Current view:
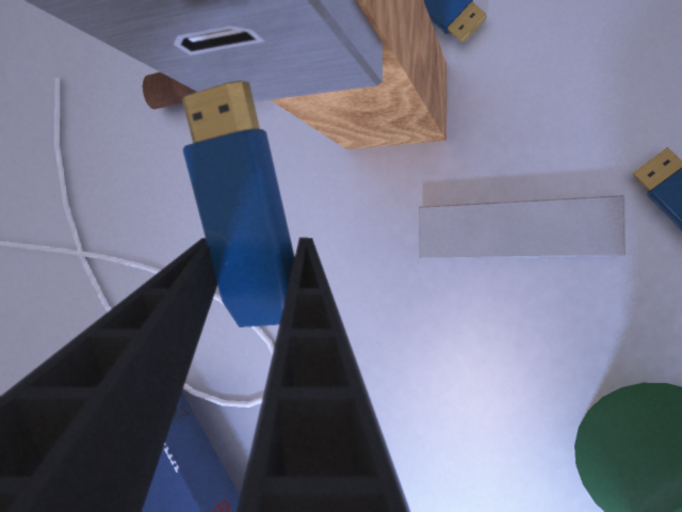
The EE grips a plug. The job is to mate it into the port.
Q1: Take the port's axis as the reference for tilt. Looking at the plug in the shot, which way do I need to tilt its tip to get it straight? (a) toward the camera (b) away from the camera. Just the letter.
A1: b

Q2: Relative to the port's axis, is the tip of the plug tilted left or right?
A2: Left

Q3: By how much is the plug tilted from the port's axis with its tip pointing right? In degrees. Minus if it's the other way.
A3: -14

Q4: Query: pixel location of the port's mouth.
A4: (214, 39)

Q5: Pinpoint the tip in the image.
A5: (212, 89)

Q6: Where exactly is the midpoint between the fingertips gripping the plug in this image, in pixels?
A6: (259, 257)

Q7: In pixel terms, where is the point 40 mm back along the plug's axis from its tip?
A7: (260, 290)

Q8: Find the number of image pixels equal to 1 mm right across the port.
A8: 5.5

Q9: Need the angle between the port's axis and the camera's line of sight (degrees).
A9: 66°

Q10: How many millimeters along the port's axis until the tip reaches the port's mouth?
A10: 9.1 mm

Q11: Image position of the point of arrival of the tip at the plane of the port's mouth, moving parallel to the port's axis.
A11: (212, 42)
